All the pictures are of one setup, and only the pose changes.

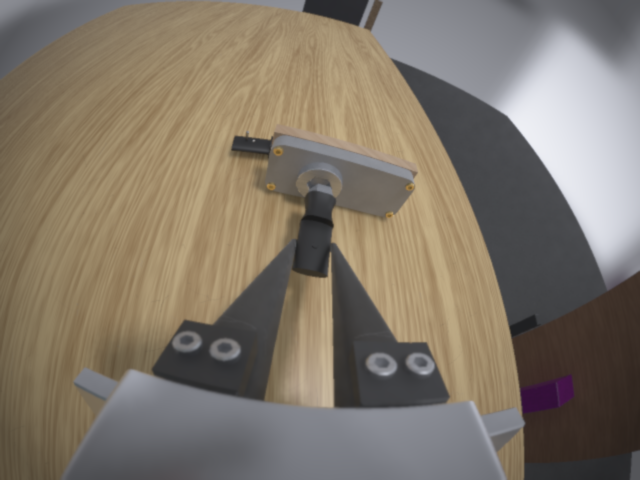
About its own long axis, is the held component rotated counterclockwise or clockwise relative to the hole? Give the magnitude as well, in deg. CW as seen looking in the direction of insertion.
0 deg
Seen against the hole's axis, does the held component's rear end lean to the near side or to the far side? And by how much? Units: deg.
0 deg
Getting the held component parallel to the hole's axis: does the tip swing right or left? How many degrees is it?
2 deg left
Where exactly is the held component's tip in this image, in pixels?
(321, 192)
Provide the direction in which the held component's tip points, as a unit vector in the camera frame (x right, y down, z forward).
[0.11, -0.82, 0.57]
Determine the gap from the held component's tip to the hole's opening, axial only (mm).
9.7

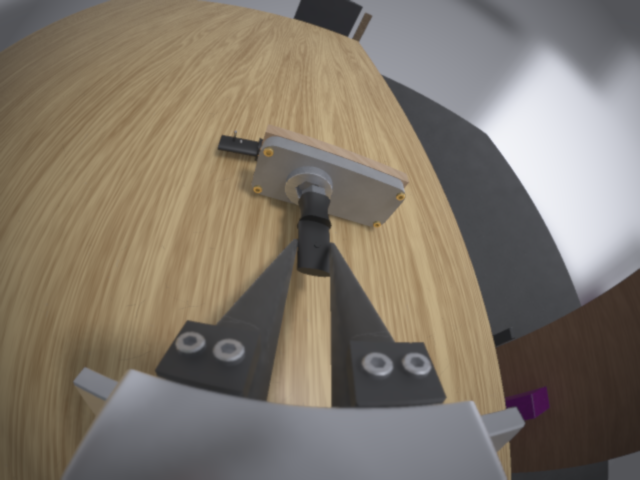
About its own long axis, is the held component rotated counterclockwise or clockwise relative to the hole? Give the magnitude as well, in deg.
2 deg clockwise
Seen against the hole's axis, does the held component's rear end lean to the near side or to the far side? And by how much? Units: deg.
1 deg to the near side
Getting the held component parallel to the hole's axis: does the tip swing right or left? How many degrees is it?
3 deg right
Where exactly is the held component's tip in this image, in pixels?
(314, 194)
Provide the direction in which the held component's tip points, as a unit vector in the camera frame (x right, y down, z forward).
[-0.02, -0.80, 0.60]
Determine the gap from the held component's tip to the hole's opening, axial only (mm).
1.8

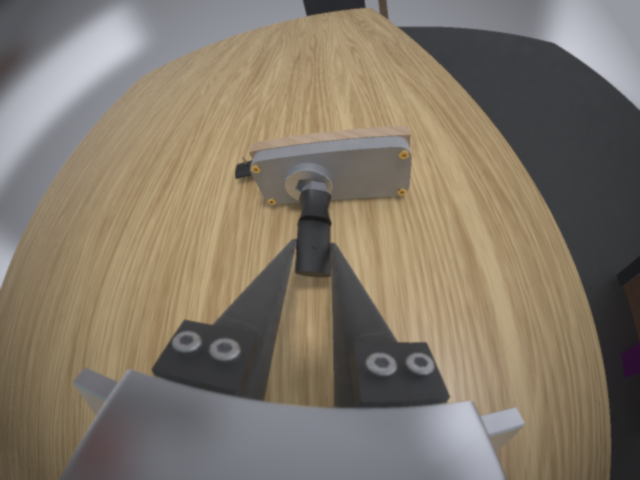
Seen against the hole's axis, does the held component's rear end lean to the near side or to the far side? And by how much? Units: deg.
1 deg to the far side
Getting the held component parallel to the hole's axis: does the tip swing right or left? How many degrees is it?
3 deg right
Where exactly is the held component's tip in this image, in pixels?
(315, 189)
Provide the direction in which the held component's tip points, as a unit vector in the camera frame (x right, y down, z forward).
[0.02, -0.86, 0.51]
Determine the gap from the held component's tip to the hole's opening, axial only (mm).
3.2
